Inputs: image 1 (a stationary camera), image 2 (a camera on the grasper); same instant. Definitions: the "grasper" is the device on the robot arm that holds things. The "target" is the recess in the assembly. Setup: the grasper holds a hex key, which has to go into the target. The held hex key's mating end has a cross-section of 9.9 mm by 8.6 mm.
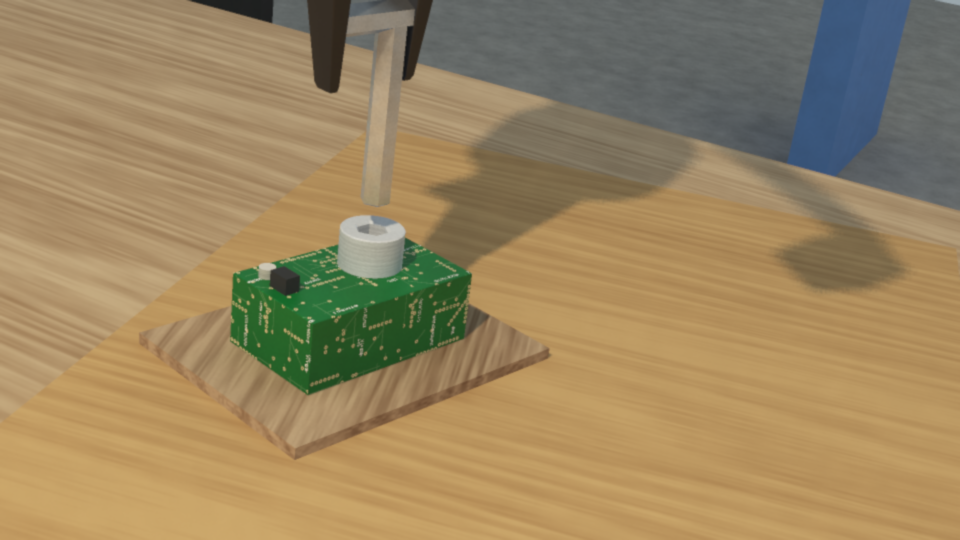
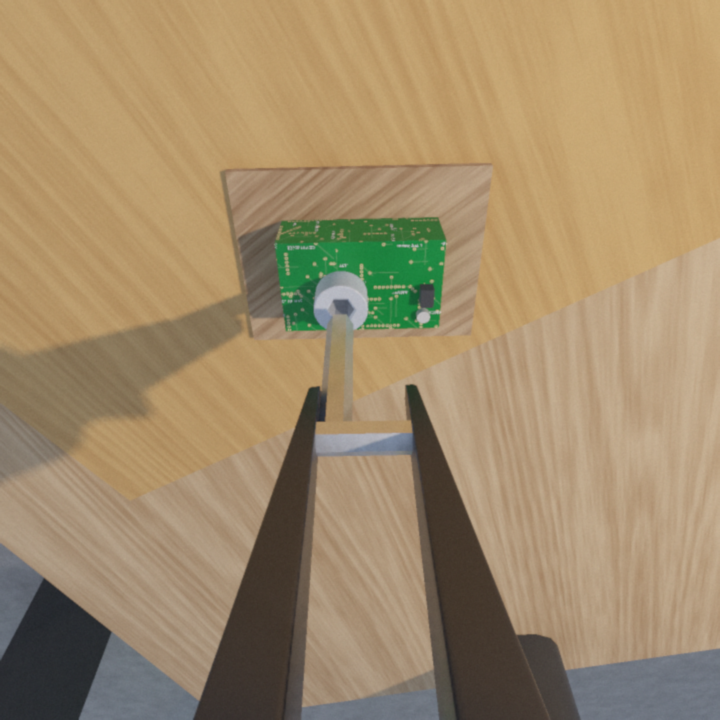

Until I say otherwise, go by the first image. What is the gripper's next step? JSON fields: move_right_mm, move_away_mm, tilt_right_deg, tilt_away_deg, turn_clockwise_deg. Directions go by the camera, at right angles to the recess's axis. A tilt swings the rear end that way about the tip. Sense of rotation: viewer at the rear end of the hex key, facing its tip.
{"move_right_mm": 0.1, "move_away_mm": -0.1, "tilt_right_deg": 0, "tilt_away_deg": 0, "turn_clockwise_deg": 0}
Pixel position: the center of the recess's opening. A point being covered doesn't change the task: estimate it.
(372, 227)
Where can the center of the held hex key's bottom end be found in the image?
(374, 201)
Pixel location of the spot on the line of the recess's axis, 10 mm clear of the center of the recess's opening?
(375, 199)
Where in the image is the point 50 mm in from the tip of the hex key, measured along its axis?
(389, 50)
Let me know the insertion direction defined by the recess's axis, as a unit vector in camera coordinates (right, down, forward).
[-0.11, 0.90, 0.42]
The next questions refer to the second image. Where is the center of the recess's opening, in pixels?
(340, 310)
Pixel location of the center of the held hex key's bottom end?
(340, 323)
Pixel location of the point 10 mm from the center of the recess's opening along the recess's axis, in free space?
(340, 324)
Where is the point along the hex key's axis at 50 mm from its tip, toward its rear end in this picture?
(335, 412)
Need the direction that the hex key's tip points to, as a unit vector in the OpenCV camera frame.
[-0.01, -0.59, 0.81]
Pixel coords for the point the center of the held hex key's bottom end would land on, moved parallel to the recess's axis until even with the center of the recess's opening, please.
(340, 311)
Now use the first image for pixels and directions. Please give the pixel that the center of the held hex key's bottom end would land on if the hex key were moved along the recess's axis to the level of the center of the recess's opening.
(372, 227)
